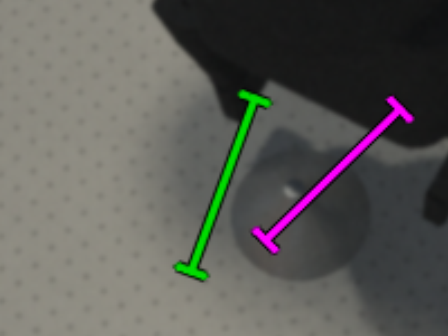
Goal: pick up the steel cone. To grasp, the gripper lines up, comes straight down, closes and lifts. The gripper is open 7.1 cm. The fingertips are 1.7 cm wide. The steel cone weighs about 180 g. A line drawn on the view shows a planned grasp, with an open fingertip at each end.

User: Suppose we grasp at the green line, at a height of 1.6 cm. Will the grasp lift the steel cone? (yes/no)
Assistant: no
